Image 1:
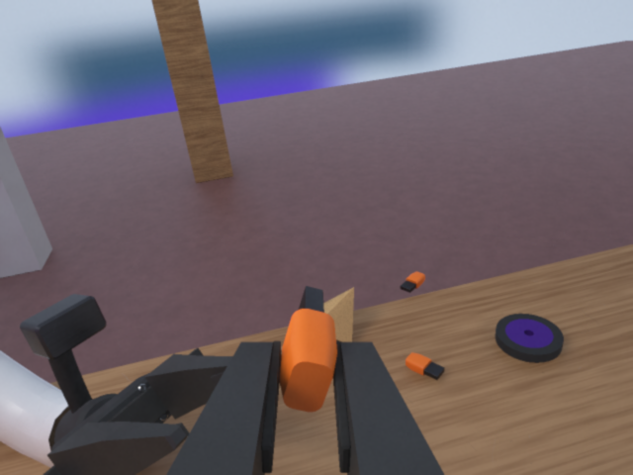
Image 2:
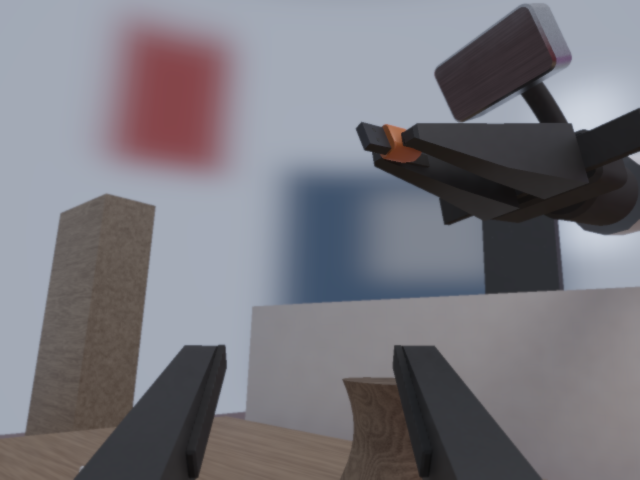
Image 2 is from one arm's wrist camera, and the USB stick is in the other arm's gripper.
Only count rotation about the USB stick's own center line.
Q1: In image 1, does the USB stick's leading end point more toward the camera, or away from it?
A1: Away
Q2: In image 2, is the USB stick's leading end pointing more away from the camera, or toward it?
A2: Toward
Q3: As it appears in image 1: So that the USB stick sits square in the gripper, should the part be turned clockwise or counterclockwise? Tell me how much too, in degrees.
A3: Counterclockwise, 15 degrees
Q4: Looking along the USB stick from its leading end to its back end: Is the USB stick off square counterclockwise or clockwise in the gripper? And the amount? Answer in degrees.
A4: Counterclockwise, 15 degrees
